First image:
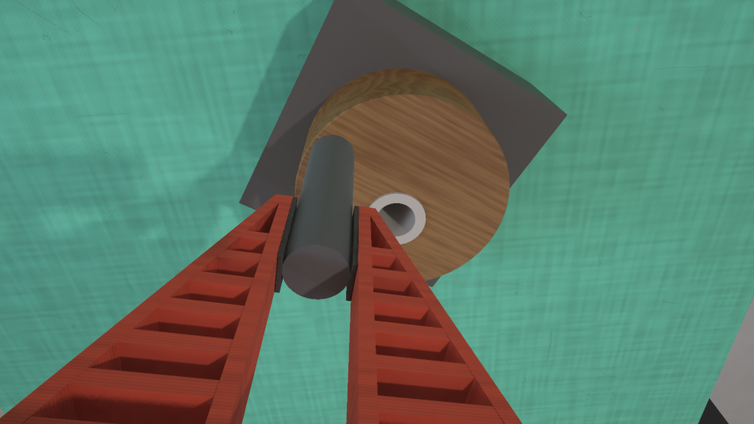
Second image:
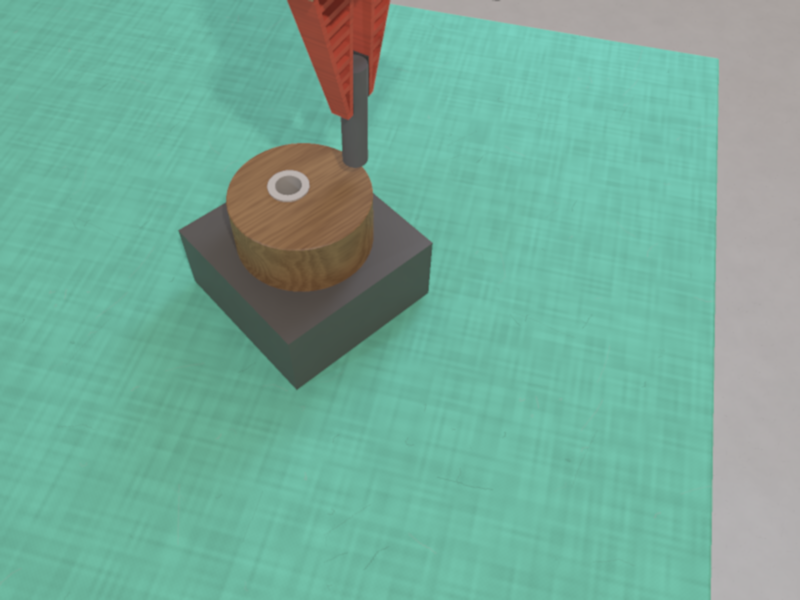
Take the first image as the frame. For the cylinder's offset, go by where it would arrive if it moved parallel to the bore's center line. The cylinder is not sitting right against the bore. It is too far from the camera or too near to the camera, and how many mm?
Too near to the camera, by 32.3 mm.
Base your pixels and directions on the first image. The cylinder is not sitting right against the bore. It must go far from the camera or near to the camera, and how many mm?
Far from the camera, by 32.3 mm.
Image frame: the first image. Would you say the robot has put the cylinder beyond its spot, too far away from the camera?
No
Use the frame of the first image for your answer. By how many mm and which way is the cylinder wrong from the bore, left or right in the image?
22.2 mm left
